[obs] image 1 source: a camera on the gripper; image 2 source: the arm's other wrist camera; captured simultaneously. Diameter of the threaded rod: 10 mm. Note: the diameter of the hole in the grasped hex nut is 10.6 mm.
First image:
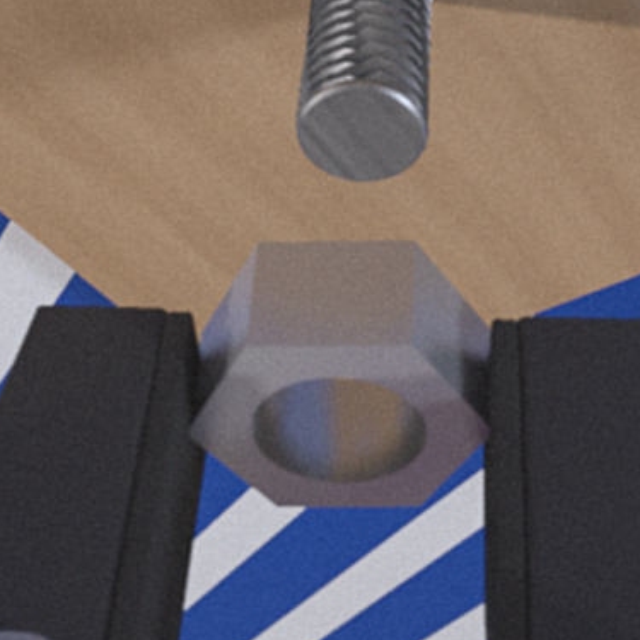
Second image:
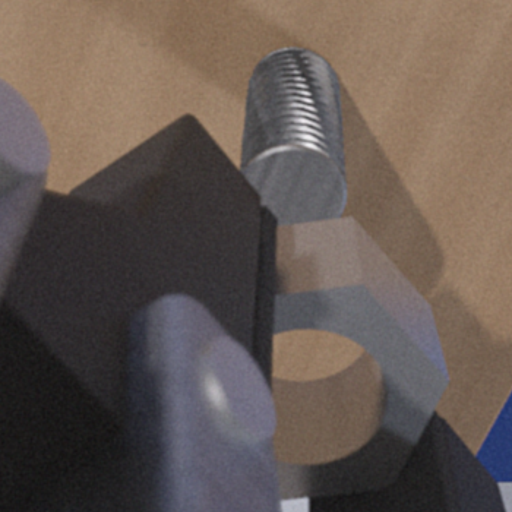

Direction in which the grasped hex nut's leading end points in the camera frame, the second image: [0.01, -0.34, 0.94]
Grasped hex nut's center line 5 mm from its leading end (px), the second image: [304, 364]
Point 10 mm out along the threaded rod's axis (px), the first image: [354, 236]
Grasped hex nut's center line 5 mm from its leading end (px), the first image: [341, 387]
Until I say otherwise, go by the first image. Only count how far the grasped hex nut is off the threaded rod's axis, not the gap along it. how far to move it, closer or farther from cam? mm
farther, 1.0 mm
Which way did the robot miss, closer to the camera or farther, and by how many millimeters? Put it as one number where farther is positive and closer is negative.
-1.0 mm
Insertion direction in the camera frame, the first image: [0.04, -0.80, 0.60]
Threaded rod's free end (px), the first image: [361, 137]
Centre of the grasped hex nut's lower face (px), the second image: [301, 319]
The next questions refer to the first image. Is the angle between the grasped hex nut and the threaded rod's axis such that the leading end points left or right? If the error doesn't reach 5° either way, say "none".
none
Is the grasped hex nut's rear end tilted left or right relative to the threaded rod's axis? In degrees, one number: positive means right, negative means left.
+1
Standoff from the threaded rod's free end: 18.9 mm
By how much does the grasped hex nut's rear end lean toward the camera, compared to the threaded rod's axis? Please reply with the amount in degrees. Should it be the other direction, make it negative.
+2
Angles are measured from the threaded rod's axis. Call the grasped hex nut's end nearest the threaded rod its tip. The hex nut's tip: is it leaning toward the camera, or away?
away
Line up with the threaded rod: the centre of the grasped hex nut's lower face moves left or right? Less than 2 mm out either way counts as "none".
none
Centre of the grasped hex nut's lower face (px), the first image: [345, 326]
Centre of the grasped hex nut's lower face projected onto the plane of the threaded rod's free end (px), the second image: [301, 189]
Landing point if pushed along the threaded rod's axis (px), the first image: [360, 127]
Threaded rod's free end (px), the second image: [292, 195]
